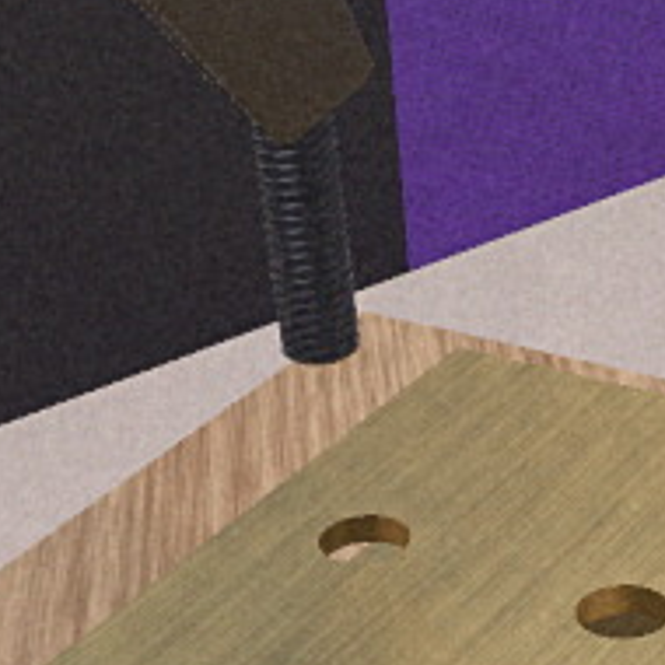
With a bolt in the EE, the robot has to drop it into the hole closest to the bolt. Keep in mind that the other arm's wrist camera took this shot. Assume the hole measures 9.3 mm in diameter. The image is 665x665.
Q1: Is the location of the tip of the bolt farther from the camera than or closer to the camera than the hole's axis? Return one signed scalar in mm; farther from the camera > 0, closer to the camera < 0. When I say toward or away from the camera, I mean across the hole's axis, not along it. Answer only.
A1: 9.7
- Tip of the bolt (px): (321, 347)
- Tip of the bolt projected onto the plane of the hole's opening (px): (337, 492)
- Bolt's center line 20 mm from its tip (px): (297, 158)
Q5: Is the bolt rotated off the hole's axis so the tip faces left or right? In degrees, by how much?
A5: Right, 1°
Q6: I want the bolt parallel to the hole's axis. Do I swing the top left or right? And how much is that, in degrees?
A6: Right, 1°
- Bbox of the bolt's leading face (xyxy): [283, 329, 359, 366]
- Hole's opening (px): (364, 538)
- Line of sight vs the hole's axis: 59°
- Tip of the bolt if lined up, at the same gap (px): (348, 390)
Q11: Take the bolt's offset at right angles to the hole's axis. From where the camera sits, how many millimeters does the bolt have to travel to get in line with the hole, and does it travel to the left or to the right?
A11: 2.2 mm, to the right
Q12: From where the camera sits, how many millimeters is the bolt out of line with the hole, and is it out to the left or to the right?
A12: 2.2 mm, to the left
